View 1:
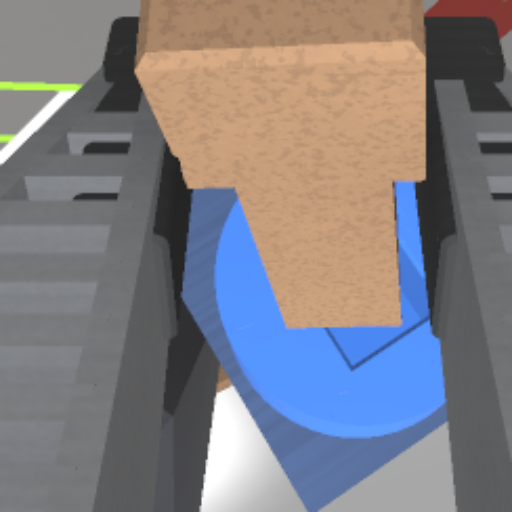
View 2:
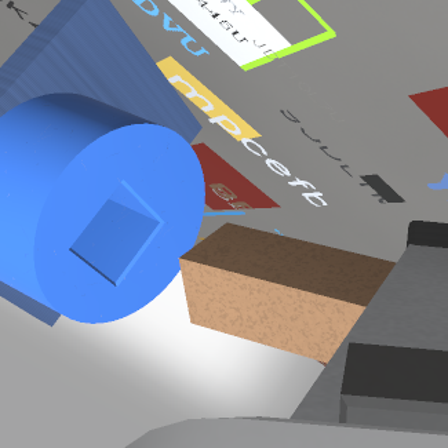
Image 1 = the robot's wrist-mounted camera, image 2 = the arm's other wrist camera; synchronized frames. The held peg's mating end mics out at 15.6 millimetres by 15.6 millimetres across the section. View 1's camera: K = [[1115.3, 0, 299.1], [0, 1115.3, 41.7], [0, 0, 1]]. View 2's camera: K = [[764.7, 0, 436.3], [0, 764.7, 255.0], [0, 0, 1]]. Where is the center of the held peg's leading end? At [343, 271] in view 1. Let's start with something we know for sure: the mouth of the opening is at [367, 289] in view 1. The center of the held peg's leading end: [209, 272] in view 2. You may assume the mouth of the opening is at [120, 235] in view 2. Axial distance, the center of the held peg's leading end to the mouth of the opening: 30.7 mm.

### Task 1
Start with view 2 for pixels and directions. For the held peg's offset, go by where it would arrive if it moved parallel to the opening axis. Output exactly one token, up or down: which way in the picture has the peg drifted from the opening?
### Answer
up
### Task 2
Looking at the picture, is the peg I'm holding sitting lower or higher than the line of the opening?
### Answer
higher
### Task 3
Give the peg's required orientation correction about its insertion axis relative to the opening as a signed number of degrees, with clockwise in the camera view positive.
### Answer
-32°
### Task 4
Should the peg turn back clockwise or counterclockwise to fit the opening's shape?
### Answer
counterclockwise
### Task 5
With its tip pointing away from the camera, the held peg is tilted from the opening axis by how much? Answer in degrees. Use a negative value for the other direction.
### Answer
-1
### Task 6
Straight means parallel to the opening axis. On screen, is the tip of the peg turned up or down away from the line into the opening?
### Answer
down
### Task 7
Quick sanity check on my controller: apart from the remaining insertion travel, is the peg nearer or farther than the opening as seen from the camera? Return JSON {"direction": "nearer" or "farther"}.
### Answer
{"direction": "nearer"}
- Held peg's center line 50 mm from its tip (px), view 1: [311, 105]
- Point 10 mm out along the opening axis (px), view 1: [371, 276]
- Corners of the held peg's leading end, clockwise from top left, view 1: [287, 220], [397, 216], [401, 325], [286, 328]
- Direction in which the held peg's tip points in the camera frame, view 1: [0.10, 0.51, 0.86]
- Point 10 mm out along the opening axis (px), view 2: [152, 250]
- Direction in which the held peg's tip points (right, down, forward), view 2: [-0.92, -0.21, 0.32]
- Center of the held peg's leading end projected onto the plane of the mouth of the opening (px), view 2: [103, 222]
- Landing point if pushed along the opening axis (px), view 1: [336, 311]
